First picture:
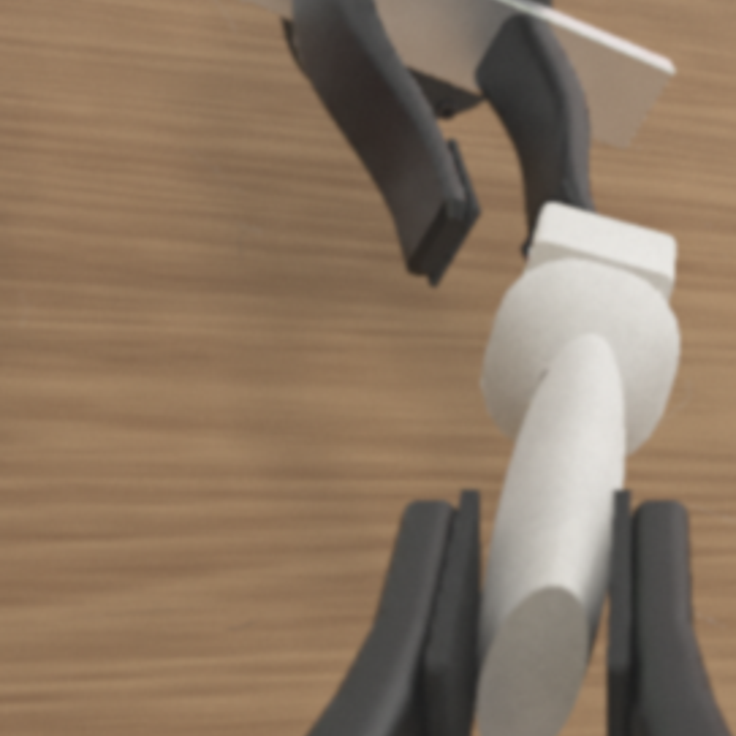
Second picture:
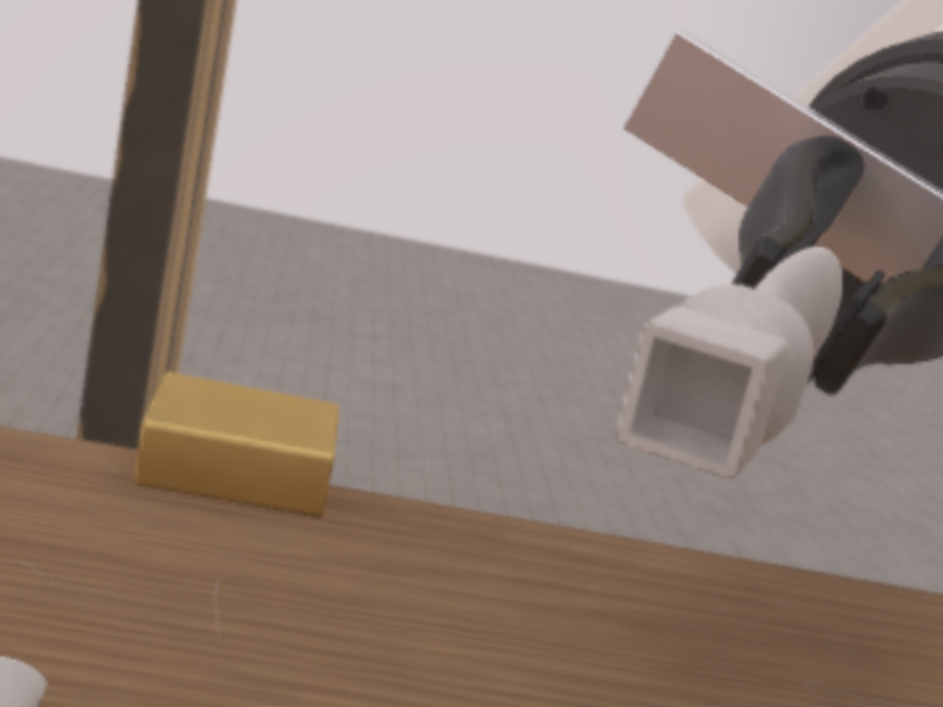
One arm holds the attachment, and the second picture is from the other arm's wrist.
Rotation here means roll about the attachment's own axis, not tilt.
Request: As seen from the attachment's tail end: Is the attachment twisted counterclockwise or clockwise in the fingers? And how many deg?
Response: clockwise, 16 degrees
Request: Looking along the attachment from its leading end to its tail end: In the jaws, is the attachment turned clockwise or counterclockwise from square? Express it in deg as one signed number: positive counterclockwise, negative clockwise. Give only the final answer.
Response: 16
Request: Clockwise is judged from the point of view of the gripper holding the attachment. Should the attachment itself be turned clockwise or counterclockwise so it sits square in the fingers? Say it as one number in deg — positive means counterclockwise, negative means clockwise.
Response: 16
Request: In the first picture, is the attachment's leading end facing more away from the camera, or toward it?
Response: away
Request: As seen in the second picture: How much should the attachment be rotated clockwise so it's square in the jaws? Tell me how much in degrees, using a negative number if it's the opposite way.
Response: 16
